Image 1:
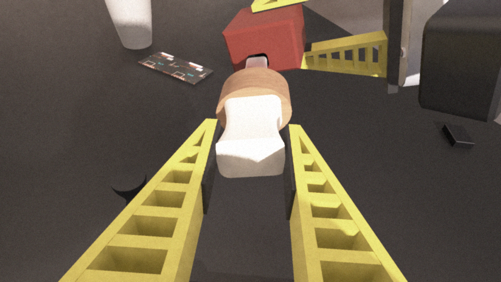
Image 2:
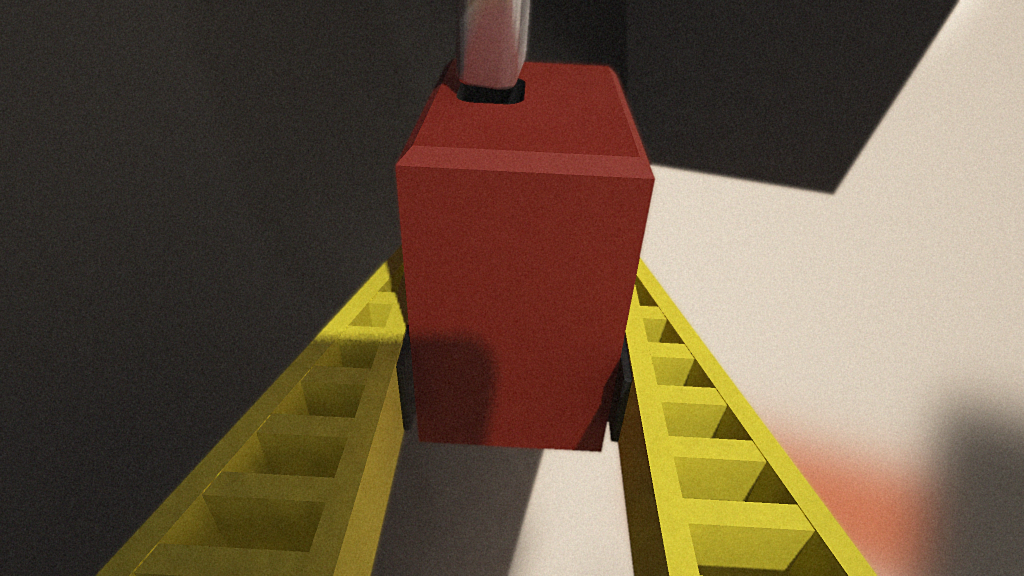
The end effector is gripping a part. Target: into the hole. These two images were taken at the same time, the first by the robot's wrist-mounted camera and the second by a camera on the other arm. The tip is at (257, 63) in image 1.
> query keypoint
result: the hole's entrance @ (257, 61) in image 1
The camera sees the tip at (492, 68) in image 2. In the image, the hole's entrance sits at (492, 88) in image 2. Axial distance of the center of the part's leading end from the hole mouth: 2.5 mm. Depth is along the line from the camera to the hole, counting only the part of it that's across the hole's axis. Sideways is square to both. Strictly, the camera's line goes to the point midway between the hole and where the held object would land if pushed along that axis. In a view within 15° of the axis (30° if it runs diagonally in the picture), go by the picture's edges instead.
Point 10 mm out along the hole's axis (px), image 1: (253, 70)
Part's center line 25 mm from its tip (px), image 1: (255, 84)
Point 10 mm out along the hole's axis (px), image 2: (493, 2)
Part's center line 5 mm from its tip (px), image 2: (493, 27)
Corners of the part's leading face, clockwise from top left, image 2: (473, 47), (526, 55), (512, 91), (455, 83)
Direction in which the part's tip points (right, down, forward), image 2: [-0.06, 0.69, 0.72]
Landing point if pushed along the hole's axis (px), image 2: (491, 89)
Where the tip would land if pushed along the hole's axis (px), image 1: (257, 61)
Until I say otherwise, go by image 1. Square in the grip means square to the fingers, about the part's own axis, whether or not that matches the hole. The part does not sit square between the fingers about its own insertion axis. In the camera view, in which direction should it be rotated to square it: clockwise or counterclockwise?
Clockwise
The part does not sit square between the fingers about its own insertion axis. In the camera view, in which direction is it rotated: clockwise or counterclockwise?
Counterclockwise
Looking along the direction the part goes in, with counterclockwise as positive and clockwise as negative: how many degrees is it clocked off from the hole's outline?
-7°
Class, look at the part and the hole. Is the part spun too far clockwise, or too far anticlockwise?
clockwise
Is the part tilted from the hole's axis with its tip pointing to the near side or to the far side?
Far side
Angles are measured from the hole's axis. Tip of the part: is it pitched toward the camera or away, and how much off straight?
Away, 8°
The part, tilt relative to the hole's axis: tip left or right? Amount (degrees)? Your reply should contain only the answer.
8° left
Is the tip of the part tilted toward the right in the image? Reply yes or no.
no
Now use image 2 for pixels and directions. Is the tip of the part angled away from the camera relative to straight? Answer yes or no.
yes
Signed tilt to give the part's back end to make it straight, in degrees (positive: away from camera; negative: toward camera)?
+11°
